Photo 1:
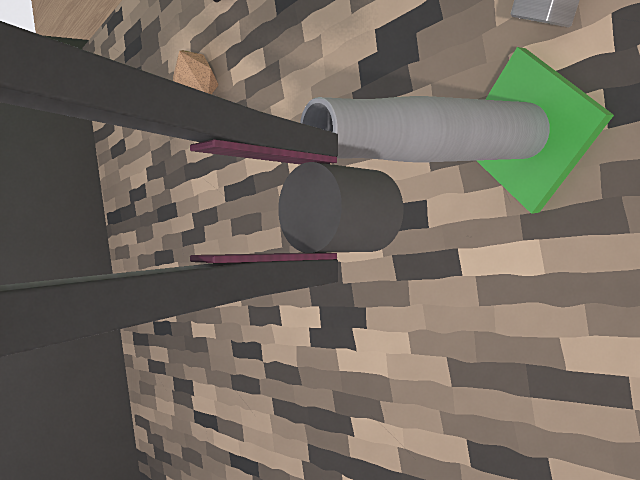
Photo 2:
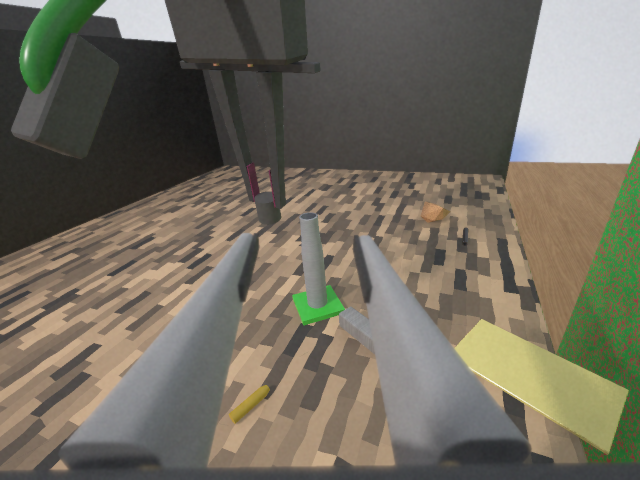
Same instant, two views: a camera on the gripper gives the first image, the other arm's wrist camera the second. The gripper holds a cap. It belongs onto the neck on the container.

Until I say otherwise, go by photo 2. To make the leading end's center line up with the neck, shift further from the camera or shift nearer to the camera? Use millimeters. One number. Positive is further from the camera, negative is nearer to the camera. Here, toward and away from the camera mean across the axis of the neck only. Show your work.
Photo 2: leading end at (270, 218), neck at (308, 216)
Photo 1: leading end at (371, 210), neck at (317, 128)
Let g be the gap along the axis, d the offset away from photo 2's camera, and s the offset to the right in photo 2
s ≈ -41.8 mm
In photo 2 it looks 1.7 mm out along the axis: 0.92 g + 0.4 d + 0.03 s = 1.7
In photo 1 it looks 24.0 mm across the axis (down is positive): 0.71 d - 0.7 s = 24.0
Solving: g = 6.4 mm, d = -7.4 mm
Answer: 7.4
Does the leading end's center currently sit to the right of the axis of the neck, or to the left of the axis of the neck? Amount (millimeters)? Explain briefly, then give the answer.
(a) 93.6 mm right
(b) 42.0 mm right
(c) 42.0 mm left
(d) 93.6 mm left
Leading end at (270, 218), neck at (308, 216)
Gap along the axis ≈ 6.5 mm
Pushed straight on, it lands at (270, 223)
Its miss has a component of 38.2 px to the left
Scale that way ≈ 0.91 px/mm
Offset = 38.2 / 0.91 = 42.0 mm
Answer: c
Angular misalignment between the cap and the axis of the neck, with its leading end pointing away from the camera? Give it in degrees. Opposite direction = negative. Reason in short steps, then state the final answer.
If it were straight, the cap would be seen about 67° from end-on
It's seen about 58° from end-on
Its rear end leans 67 - 58 = 9° nearer to the camera, so its leading end points further from the camera
Answer: 9
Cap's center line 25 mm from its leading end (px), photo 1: (311, 207)
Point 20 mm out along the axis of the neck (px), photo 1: (267, 127)
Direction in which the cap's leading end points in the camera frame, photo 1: [0.71, 0.00, 0.71]
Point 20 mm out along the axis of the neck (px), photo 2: (306, 199)
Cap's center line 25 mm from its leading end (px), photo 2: (266, 198)
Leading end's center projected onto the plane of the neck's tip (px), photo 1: (386, 209)
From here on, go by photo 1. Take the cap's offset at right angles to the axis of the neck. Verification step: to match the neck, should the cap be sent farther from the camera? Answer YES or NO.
YES
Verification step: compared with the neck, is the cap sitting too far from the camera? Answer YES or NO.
NO
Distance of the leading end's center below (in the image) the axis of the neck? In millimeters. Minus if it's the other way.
26.7
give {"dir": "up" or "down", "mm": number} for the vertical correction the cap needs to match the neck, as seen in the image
{"dir": "up", "mm": 26.7}
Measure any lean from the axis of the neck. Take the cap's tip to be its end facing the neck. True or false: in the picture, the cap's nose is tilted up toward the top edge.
False
